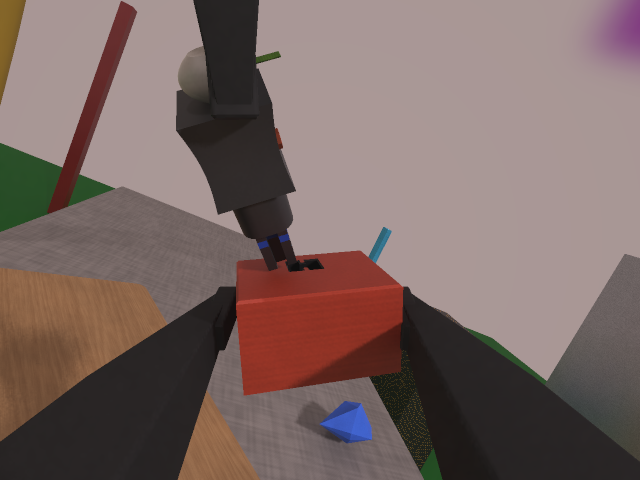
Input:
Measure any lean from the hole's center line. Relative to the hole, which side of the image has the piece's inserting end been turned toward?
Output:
Right
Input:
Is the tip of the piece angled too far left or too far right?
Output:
Too far right
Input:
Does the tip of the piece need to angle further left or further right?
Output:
Further left
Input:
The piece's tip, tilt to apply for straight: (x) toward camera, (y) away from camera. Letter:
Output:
x
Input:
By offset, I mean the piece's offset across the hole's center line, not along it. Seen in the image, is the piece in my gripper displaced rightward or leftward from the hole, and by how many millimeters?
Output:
Leftward, 7.3 mm
